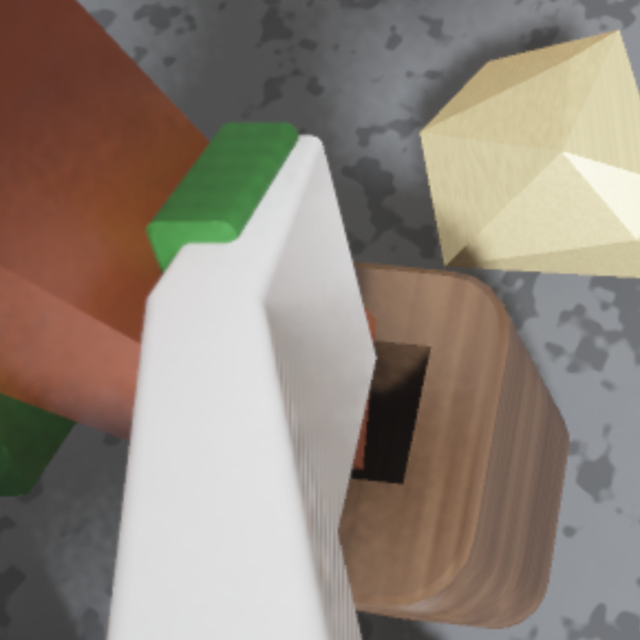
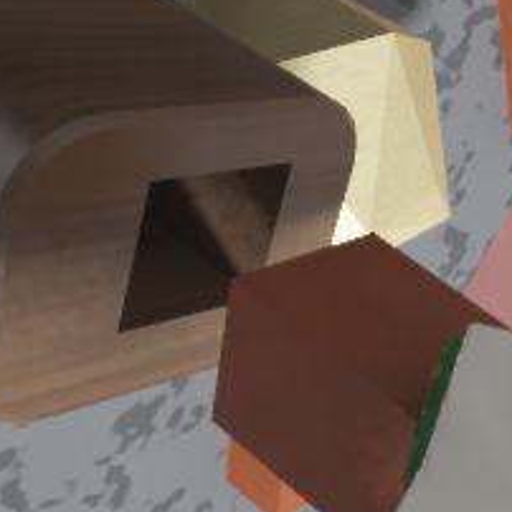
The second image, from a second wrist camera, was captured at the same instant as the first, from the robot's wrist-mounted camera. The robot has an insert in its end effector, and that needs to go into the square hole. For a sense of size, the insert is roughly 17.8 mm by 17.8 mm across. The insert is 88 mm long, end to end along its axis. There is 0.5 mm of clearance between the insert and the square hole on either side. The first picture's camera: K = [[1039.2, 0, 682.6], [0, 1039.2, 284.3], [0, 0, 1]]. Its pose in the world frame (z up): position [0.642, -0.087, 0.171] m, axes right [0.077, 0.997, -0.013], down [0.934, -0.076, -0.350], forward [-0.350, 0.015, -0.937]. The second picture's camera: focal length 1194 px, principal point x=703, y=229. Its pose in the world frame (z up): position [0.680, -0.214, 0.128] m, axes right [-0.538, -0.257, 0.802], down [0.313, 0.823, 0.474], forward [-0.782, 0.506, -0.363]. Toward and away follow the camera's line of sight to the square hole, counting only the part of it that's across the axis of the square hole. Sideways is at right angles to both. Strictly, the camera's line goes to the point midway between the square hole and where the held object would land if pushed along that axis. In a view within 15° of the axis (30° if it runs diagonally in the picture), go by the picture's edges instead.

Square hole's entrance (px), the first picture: x=348, y=406
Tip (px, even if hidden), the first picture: x=295, y=394
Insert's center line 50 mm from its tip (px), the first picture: x=47, y=231
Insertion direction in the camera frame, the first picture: [0.01, 0.35, 0.94]
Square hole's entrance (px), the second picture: x=207, y=244
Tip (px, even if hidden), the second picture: x=289, y=320
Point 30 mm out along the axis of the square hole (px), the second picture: x=398, y=384
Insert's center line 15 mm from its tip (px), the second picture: x=389, y=397
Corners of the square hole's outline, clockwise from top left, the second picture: x=149, y=181, x=292, y=162, x=256, y=298, x=117, y=333
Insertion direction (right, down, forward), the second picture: [-0.80, -0.47, 0.36]
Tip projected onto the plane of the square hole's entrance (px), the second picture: x=188, y=245
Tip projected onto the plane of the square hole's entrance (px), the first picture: x=340, y=425
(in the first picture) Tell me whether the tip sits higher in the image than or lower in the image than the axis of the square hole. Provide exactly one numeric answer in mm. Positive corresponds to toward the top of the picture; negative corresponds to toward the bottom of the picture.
-2.6
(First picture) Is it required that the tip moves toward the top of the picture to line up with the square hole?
Yes
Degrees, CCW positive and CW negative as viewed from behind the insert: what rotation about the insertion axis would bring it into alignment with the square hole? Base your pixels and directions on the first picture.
-7°
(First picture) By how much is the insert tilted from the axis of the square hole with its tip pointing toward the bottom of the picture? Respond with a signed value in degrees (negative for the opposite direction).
-1
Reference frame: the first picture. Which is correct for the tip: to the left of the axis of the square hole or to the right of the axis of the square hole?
Left
